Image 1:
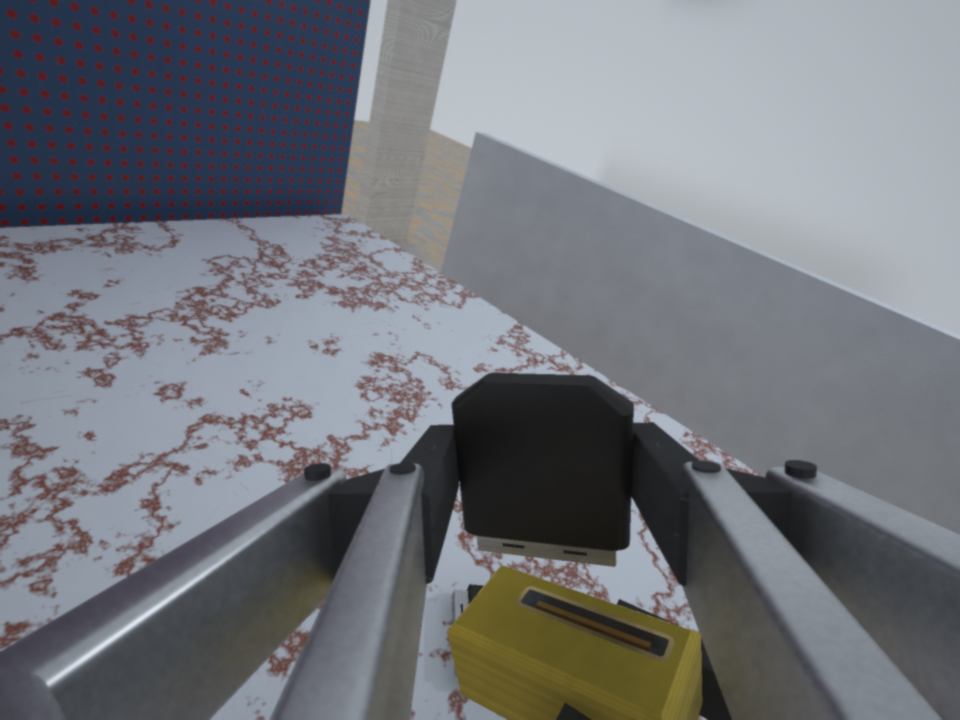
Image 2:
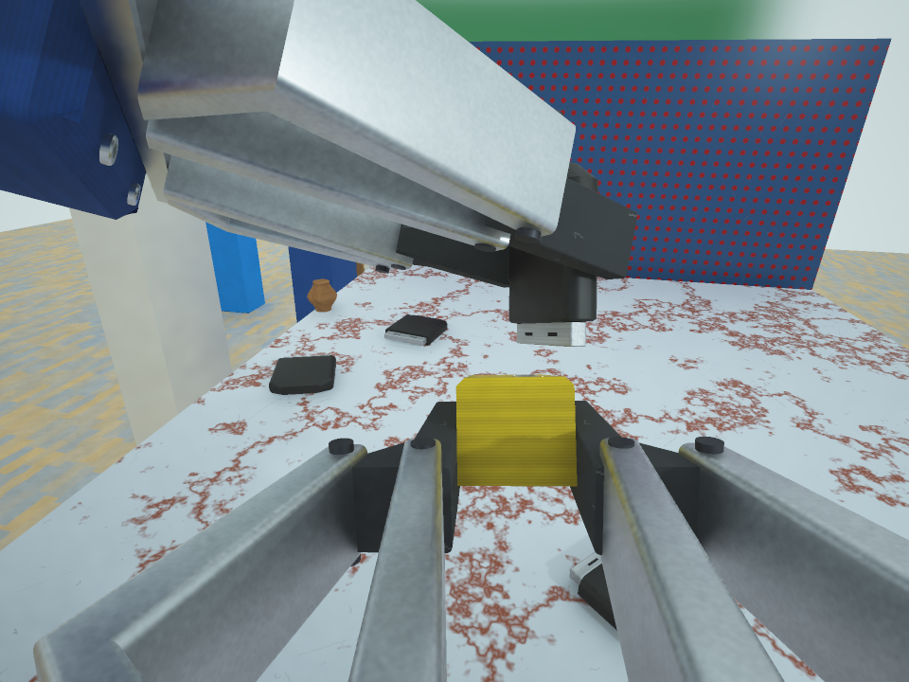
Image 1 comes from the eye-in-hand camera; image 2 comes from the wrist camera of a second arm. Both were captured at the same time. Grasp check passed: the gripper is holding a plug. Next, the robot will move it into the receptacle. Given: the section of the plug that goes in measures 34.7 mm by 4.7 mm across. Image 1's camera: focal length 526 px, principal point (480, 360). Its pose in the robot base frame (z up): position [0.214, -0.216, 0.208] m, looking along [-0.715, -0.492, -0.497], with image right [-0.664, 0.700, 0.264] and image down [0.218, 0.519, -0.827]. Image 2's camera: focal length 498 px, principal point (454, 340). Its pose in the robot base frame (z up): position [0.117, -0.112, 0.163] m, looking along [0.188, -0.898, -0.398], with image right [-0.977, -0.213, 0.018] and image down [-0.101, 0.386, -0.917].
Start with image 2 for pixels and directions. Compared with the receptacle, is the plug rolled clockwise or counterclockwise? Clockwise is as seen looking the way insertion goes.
counterclockwise
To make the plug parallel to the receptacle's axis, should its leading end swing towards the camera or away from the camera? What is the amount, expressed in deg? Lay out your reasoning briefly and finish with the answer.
Leading end at (547, 344)
20 mm back along its center line: (548, 274)
If it were straight, that would be at (545, 275)
The difference has a component of 1.0 px towards the camera
At about 0.65 px/mm, that's 1.0 / 0.65 = 1.5 mm
Its rear end leans asin(1.5 / 20) = 4° that way, so its leading end points away from the camera
Final answer: towards, 4 degrees
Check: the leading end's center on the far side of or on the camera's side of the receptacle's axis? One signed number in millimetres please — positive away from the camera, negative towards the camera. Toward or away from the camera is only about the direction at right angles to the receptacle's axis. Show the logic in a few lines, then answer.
Image 2: leading end at (547, 344), receptacle at (525, 375)
Image 1: leading end at (545, 552), receptacle at (589, 619)
Let g be the gap along the axis, d the offset away from image 2's camera, and s the offset to the right in image 2
s ≈ 6.0 mm
In image 2 it looks 8.7 mm out along the axis: 1.0 g + 0.01 d = 8.7
In image 1 it looks -9.1 mm across the axis (right is positive): -0.83 d + 0.55 s = -9.1
Solving: g = 8.6 mm, d = 14.9 mm
Final answer: +14.9
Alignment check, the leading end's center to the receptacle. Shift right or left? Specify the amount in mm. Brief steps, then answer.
Leading end at (547, 344), receptacle at (525, 375)
Gap along the axis ≈ 8.5 mm
Pushed straight in, it lands at (548, 374)
Its miss has a component of 22.5 px right
Scale that way ≈ 3.74 px/mm
Offset = 22.5 / 3.74 = 6.0 mm
Final answer: left, 6.0 mm
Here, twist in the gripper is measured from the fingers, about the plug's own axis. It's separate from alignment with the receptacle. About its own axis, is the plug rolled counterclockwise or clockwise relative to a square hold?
clockwise
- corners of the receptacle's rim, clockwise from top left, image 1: (529, 588), (670, 639), (663, 657), (519, 602)
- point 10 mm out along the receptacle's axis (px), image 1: (585, 585)
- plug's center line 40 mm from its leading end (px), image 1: (539, 409)
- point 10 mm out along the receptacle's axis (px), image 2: (524, 336)
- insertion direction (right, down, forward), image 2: [0.01, 1.00, -0.06]
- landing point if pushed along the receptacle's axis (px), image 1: (549, 579)
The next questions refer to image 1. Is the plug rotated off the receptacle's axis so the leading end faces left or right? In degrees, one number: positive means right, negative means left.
-4
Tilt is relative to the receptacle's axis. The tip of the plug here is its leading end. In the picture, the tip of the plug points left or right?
left
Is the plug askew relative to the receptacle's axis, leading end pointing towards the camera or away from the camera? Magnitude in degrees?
away, 1 degree
